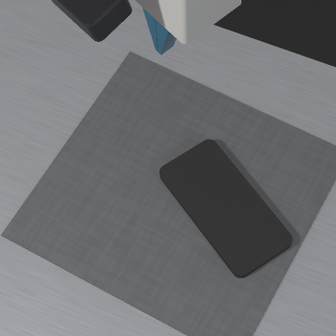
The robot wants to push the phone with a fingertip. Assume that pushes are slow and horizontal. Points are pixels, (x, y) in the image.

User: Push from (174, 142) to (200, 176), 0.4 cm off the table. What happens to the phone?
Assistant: It slides along with almost no turn.
